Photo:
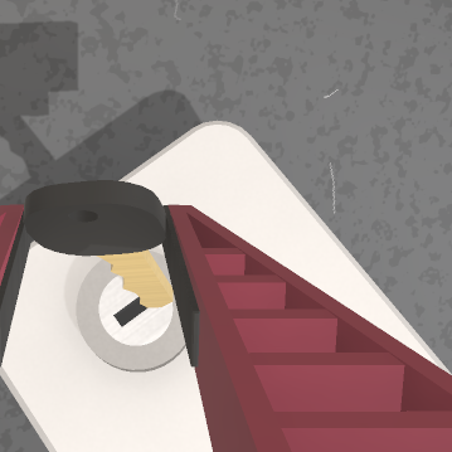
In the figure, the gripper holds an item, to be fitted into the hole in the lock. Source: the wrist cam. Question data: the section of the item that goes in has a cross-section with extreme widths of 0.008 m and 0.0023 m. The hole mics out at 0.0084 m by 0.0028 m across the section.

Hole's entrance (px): (135, 307)
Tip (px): (154, 301)
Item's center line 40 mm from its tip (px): (93, 217)
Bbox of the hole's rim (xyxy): [113, 288, 158, 327]
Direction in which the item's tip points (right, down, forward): [0.26, 0.45, 0.85]
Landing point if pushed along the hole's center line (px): (155, 307)
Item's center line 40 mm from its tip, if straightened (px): (145, 257)

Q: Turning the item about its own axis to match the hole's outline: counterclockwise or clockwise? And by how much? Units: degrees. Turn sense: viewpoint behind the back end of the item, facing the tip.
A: Counterclockwise, 35°

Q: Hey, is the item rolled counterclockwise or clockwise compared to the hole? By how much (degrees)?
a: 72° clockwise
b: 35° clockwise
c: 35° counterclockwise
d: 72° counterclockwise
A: b

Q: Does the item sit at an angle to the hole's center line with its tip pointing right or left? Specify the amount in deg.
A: Right, 10°

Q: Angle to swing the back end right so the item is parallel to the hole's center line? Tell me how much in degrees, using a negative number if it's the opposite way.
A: 10

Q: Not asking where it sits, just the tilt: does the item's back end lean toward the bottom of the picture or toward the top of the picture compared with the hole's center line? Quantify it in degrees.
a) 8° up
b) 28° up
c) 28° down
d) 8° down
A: a

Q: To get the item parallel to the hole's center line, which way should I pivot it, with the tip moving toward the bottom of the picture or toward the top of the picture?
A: Up
